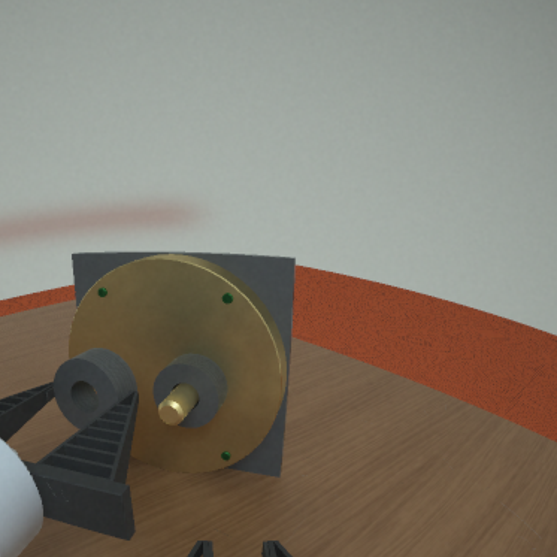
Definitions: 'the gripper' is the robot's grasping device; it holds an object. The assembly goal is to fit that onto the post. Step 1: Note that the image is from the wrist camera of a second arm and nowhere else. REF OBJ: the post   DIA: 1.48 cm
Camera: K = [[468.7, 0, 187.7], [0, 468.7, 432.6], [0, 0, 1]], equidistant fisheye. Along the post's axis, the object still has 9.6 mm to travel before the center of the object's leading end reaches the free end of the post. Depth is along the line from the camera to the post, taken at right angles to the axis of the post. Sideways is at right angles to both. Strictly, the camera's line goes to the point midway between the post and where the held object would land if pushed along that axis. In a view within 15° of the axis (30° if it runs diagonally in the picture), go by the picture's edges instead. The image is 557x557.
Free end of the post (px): (169, 414)
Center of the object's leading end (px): (104, 384)
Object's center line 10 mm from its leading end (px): (93, 391)
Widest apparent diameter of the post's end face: 20 px
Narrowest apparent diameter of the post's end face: 16 px
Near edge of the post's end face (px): (175, 409)
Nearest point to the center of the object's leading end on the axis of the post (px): (161, 422)
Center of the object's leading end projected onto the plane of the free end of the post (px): (113, 377)
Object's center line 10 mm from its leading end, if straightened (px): (95, 391)
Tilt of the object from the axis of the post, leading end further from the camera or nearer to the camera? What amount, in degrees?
2 deg nearer
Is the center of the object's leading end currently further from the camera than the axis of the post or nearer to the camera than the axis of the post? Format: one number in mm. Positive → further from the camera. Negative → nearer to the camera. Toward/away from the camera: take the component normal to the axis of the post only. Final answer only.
10.3
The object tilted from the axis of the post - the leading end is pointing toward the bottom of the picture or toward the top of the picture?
Down
